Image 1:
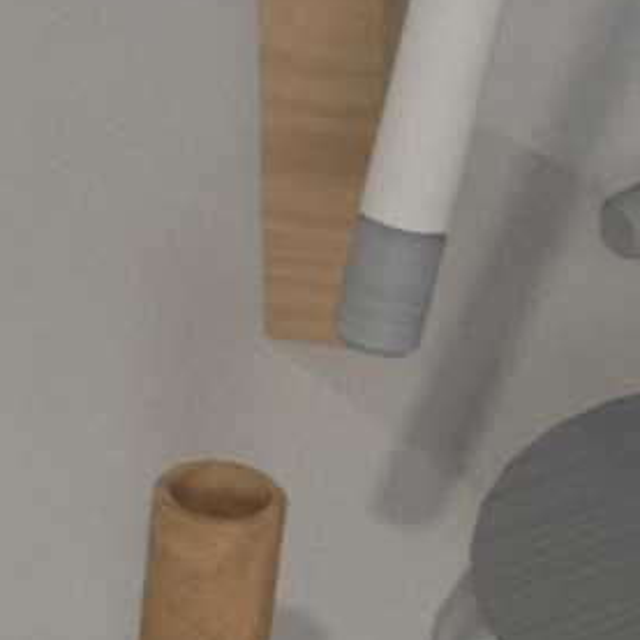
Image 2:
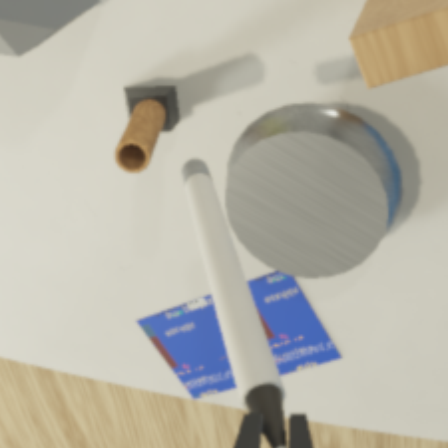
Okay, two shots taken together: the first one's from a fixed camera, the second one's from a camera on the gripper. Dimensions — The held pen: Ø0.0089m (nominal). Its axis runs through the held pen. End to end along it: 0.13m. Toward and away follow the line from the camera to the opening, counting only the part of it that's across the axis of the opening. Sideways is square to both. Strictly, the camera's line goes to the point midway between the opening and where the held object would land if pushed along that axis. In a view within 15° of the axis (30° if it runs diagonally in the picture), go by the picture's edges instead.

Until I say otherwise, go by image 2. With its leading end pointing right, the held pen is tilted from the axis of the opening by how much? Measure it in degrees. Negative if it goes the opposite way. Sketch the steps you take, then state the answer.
Leading end at (194, 169)
50 mm back along its center line: (216, 245)
If it were straight, that would be at (178, 249)
The difference has a component of 36.0 px right
At about 3.76 px/mm, that's 36.0 / 3.76 = 9.6 mm
Its tail end leans asin(9.6 / 50) = 11° that way, so its leading end points left
Final answer: -11
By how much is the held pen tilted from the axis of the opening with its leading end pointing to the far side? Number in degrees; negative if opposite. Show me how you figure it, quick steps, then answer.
Leading end at (194, 169)
50 mm back along its center line: (216, 245)
If it were straight, that would be at (178, 249)
The difference has a component of 12.1 px to the near side
At about 3.25 px/mm, that's 12.1 / 3.25 = 3.7 mm
Its tail end leans asin(3.7 / 50) = 4° that way, so its leading end points to the far side
Final answer: 4
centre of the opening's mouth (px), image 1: (220, 492)
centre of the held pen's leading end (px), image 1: (372, 345)
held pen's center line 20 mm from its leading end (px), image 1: (421, 148)
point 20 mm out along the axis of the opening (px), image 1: (241, 301)
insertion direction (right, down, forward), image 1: [-0.10, 0.84, 0.53]
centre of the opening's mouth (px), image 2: (132, 156)
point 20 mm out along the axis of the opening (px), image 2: (121, 182)
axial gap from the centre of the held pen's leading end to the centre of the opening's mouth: 8.1 mm
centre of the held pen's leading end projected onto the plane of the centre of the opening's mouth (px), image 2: (196, 159)
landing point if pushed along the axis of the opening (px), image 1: (362, 417)
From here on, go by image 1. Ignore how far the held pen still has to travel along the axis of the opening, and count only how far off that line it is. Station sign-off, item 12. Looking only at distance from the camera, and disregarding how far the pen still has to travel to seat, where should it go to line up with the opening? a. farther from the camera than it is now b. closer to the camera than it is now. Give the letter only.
b
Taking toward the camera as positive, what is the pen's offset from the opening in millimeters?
-18.0 mm
